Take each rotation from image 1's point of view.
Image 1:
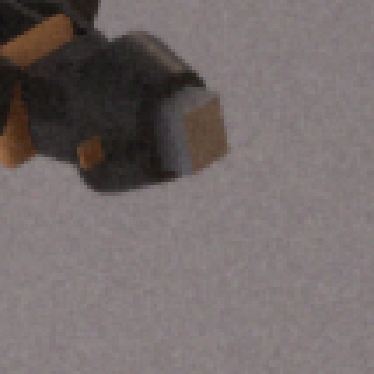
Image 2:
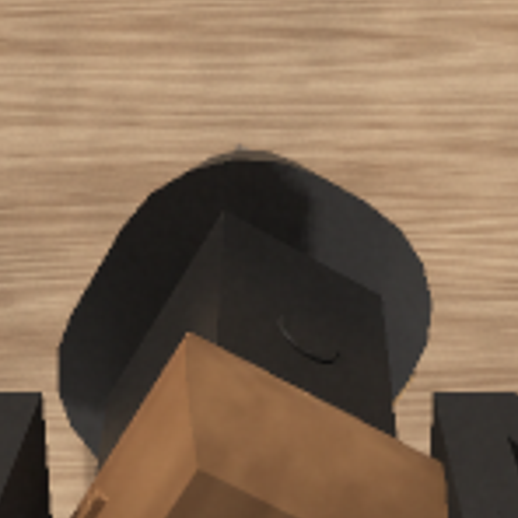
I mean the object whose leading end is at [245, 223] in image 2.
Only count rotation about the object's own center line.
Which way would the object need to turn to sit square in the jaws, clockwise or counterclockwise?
Clockwise
